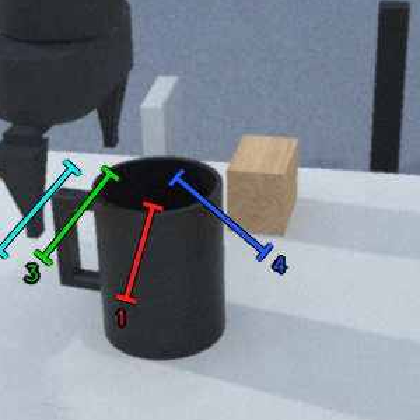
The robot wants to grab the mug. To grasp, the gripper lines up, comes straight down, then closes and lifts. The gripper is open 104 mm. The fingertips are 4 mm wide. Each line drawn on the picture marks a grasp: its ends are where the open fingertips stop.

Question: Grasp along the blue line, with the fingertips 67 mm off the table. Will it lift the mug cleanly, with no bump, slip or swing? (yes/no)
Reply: no
